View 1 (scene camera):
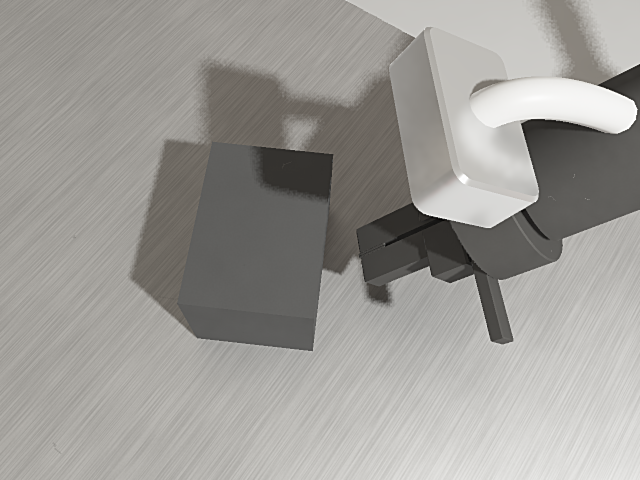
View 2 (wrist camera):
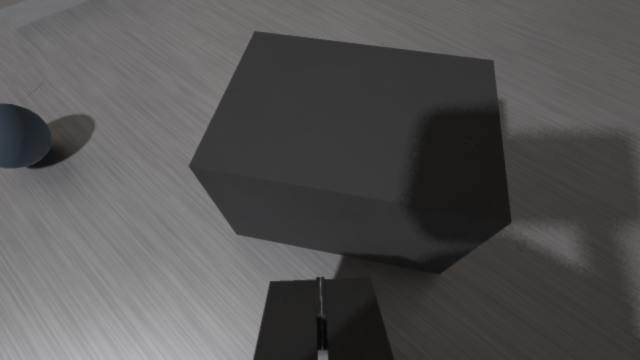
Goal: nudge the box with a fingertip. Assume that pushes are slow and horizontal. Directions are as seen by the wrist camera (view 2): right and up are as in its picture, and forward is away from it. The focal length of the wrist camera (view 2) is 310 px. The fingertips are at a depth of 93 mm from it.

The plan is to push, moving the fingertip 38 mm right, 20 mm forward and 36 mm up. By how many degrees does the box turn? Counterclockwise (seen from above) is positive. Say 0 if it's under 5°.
33
